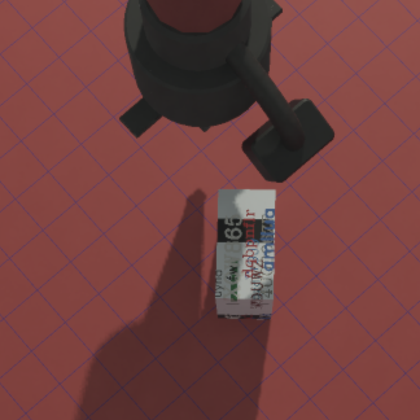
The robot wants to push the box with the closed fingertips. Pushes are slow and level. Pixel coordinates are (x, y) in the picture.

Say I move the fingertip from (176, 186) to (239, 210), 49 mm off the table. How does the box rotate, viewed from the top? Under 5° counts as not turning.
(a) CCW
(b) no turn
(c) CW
c

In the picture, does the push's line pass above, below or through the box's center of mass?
Above it
